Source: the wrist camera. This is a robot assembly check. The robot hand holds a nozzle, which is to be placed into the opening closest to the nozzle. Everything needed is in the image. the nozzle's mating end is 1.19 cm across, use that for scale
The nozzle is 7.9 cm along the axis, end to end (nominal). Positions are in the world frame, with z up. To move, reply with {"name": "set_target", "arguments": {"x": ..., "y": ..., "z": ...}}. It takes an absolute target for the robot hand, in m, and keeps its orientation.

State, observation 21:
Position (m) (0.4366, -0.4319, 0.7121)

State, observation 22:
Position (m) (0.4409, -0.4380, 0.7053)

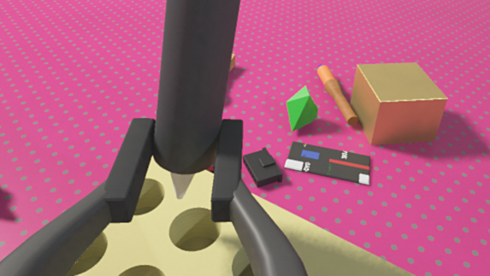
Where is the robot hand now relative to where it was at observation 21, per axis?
(0.0043, -0.0061, -0.0068)
